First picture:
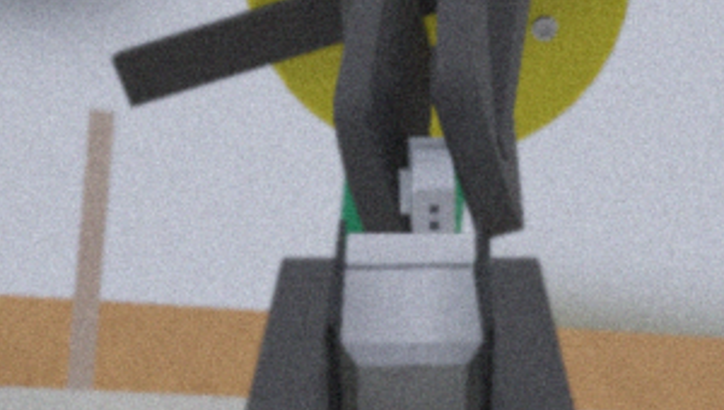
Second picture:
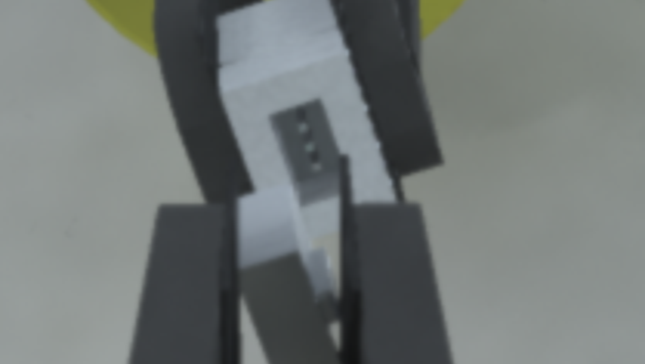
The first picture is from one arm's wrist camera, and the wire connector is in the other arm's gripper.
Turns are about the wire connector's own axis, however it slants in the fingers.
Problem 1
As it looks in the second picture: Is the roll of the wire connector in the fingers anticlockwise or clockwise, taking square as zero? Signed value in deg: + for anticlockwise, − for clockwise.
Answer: 18

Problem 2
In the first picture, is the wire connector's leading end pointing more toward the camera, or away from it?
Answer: toward

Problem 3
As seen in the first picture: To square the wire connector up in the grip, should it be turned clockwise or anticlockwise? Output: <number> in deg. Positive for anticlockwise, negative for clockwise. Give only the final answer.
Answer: 18

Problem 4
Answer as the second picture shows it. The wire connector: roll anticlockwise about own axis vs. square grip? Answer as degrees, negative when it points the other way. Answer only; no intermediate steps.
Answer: 18

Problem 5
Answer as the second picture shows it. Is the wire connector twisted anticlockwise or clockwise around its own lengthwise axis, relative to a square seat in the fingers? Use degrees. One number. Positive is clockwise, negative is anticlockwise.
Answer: -18
